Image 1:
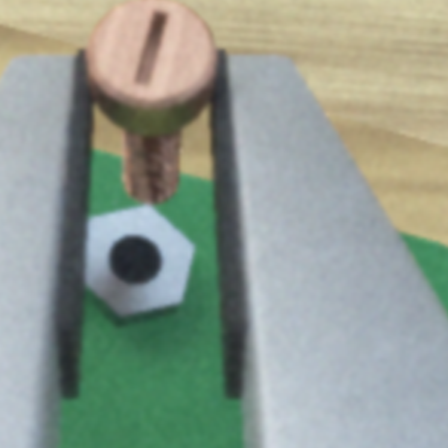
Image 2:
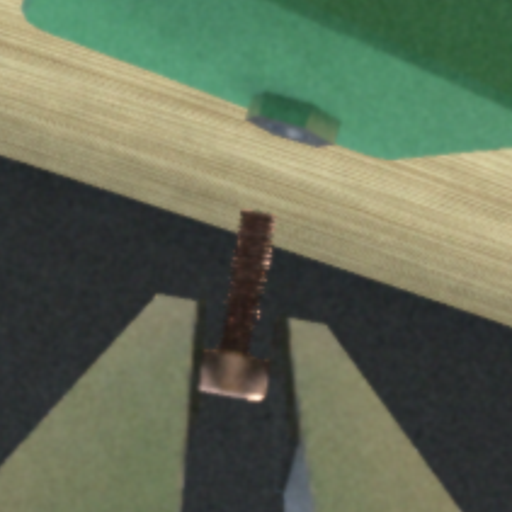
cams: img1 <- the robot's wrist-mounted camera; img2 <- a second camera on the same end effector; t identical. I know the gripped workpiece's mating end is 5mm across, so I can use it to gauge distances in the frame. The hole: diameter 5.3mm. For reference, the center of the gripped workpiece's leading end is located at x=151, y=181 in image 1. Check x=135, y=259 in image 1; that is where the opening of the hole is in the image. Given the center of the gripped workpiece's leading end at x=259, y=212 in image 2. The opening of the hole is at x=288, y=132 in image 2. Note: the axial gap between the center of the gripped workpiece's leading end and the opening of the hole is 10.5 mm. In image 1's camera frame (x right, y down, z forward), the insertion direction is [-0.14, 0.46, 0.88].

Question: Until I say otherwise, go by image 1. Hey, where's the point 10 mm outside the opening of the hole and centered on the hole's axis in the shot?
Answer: x=149, y=214
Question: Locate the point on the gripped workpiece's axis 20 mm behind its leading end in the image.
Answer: x=151, y=69
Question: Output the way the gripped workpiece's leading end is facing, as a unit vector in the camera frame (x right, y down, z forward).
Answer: [0.00, 0.44, 0.90]
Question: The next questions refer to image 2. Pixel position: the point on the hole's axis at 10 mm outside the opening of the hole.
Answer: x=263, y=207
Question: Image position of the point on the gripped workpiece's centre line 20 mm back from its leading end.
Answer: x=231, y=368
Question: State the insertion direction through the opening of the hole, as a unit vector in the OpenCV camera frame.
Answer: [0.31, -0.95, 0.03]
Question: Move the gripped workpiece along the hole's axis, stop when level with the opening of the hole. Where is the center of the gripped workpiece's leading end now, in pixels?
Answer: x=284, y=135
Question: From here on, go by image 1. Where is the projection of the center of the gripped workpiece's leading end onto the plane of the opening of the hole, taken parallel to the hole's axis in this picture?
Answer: x=136, y=230
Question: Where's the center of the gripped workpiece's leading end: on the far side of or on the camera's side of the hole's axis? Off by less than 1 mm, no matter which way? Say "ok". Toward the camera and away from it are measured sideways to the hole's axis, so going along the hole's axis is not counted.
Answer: far side
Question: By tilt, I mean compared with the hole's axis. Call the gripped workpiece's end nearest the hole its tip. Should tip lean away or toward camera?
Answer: toward
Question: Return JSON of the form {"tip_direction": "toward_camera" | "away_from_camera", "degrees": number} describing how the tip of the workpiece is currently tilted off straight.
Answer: {"tip_direction": "away_from_camera", "degrees": 4}
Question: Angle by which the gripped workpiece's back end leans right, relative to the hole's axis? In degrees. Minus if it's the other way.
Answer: -7
